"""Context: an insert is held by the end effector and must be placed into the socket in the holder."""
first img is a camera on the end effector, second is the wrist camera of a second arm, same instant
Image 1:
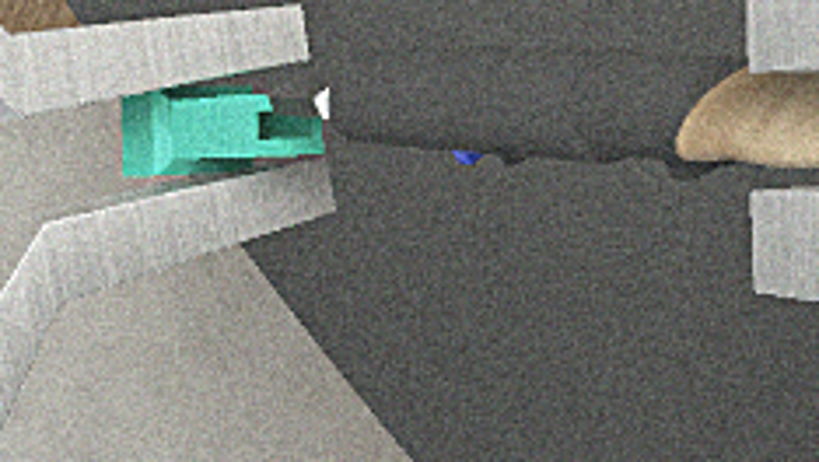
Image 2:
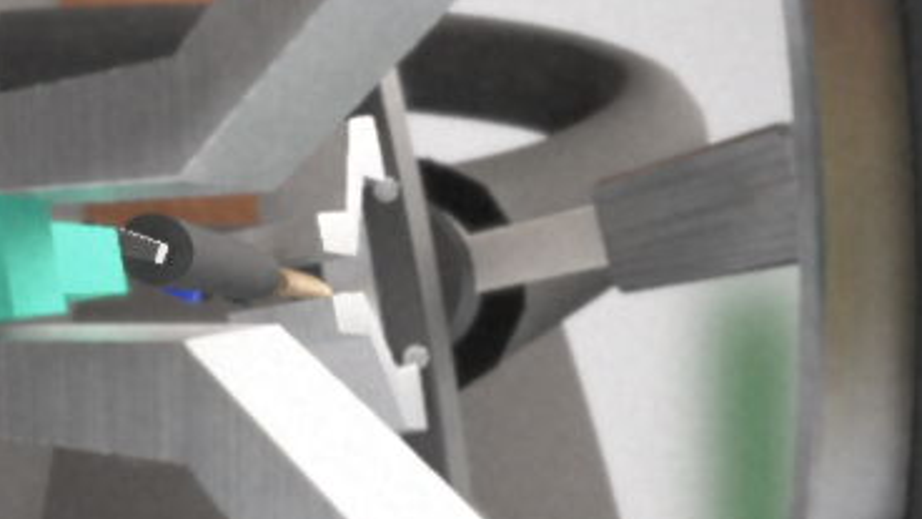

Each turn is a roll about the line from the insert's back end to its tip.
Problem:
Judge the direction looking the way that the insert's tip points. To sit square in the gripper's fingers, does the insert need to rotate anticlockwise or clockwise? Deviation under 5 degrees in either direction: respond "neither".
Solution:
Clockwise
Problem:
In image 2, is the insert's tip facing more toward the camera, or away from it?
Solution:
Toward
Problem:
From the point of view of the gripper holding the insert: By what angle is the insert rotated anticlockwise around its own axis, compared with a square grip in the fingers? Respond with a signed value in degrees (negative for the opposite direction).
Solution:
+30
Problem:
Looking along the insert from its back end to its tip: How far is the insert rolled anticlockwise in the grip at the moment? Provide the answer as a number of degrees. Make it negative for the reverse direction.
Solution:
+30
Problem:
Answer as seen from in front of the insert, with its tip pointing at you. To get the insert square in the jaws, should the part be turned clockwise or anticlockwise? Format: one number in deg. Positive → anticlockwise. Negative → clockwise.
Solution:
+30
